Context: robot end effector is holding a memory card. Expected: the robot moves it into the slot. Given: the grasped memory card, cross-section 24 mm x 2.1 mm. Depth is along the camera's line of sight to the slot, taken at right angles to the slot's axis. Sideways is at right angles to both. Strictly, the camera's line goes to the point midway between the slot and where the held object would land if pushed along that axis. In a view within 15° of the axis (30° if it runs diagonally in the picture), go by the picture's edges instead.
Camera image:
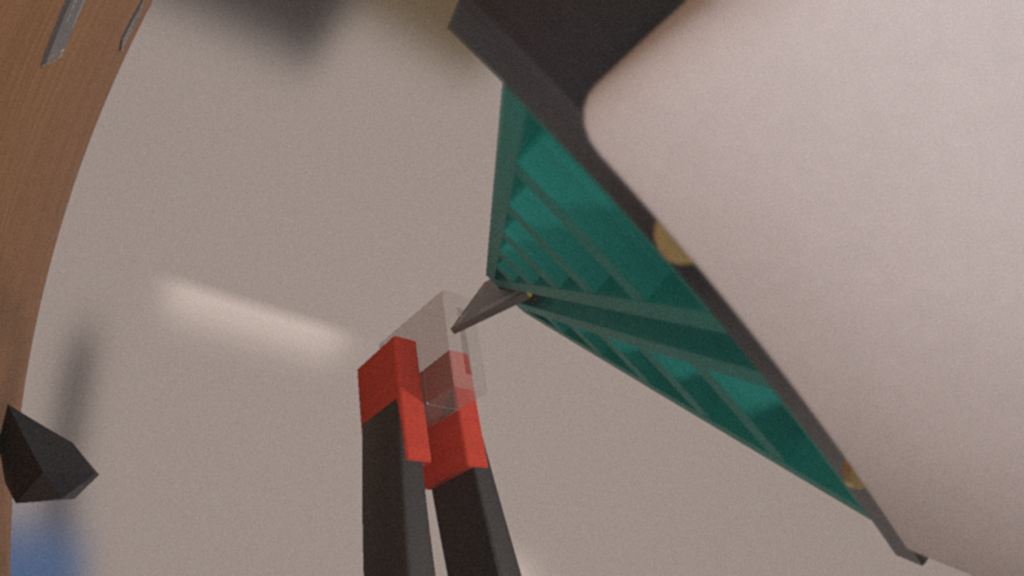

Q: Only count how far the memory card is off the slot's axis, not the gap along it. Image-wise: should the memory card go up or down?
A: Down
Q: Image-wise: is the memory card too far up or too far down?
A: Too far up
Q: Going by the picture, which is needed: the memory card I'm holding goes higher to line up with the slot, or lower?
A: lower
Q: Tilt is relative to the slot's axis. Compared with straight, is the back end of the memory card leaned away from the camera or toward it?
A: Toward the camera
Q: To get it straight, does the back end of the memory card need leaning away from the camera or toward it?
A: Away from the camera
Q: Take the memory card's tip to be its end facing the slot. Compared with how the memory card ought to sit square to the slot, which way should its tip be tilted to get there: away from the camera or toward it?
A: Toward it
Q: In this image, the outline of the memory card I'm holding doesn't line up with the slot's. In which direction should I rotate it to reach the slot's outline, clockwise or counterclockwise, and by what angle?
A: Counterclockwise, 35°.
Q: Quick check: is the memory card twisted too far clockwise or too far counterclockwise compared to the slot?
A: clockwise
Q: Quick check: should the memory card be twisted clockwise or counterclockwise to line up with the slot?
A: counterclockwise
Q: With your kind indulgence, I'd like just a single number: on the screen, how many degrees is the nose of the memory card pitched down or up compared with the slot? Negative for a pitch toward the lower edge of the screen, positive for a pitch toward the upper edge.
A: +8°
